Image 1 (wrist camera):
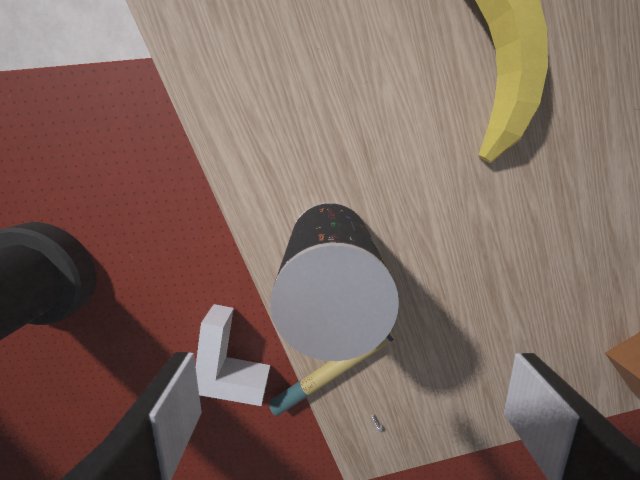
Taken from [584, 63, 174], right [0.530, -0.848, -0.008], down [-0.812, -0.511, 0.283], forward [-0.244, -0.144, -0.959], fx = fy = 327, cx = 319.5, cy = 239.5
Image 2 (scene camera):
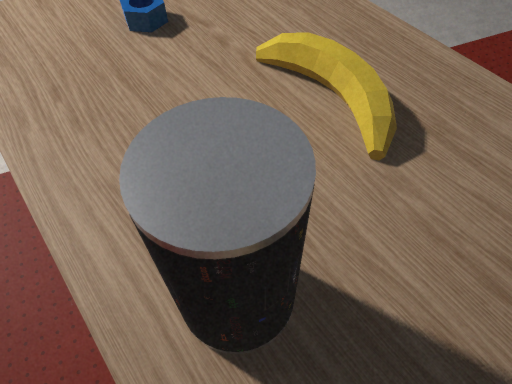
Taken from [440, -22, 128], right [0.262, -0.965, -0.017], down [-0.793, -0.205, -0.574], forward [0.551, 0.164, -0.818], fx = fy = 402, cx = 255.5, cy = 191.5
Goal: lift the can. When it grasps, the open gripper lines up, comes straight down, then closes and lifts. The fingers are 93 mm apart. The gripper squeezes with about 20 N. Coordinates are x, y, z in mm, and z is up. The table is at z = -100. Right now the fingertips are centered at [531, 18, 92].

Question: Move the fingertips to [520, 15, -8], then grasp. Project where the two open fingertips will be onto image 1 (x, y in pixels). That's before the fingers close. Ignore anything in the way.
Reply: [256, 281] and [411, 281]

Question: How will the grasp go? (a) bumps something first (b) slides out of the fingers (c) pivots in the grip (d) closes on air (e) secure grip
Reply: e

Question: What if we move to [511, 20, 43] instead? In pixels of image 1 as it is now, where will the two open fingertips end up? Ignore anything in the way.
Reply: [215, 337] and [419, 338]

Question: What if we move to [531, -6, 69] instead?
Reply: [277, 368] and [523, 369]

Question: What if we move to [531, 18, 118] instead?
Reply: [155, 464] and [572, 467]
